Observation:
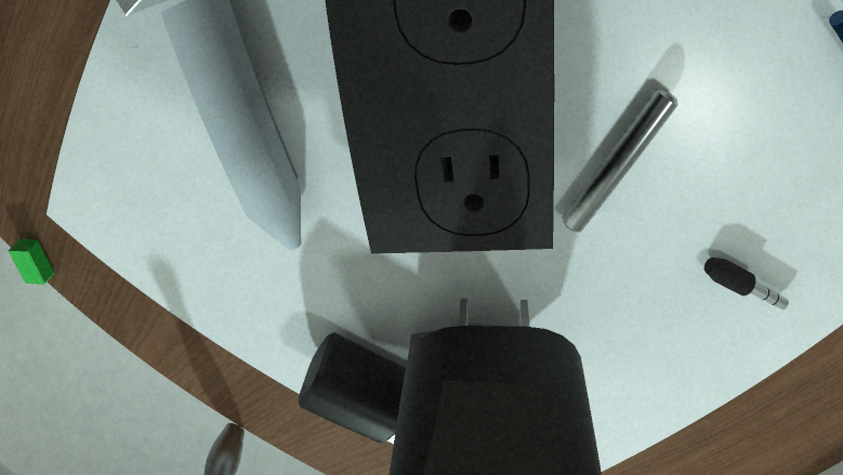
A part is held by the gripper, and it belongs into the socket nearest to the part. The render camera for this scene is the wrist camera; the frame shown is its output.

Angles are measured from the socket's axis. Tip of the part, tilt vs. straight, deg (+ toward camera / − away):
-3°
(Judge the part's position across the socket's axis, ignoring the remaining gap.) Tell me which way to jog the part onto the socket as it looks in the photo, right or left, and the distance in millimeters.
Left, 7.4 millimeters
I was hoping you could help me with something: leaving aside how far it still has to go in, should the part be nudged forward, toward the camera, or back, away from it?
forward
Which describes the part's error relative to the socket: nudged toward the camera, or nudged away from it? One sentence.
It's nudged away from the camera.
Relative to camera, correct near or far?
Near
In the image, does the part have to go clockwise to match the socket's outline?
No.
